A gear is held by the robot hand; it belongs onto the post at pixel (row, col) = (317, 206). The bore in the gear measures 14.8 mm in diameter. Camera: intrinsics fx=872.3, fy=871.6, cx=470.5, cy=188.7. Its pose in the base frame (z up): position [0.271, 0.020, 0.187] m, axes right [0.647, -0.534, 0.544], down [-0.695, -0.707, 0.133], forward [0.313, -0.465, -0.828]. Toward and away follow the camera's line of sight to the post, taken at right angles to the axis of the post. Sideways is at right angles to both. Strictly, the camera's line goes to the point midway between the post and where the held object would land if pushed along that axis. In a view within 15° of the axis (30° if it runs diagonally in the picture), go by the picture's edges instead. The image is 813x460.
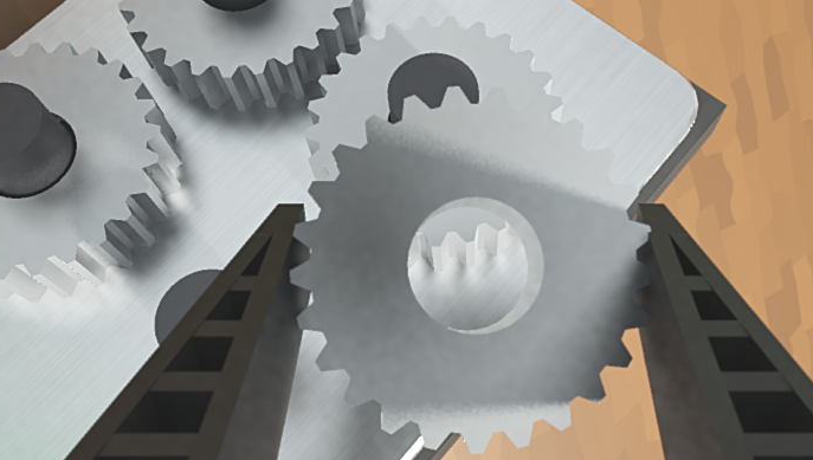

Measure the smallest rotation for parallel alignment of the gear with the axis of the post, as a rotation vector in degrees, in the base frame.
[-16, 7, -7]

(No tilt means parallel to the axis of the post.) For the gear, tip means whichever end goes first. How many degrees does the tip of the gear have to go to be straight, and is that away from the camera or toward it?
18°, toward the camera

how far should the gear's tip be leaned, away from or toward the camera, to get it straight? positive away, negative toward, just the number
-18°

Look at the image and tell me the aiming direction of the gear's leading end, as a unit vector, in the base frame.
[0.16, -0.49, -0.86]

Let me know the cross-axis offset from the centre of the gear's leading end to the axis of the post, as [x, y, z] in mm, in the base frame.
[-24.3, 15.7, -16.0]

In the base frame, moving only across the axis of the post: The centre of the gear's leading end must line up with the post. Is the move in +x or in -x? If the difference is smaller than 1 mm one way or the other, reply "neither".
-x

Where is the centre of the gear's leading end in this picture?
(466, 268)

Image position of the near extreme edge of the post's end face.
(224, 363)

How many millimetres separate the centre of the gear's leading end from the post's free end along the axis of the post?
7.5 mm

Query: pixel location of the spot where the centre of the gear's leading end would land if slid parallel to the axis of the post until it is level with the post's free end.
(467, 287)

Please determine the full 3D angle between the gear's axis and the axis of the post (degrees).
18
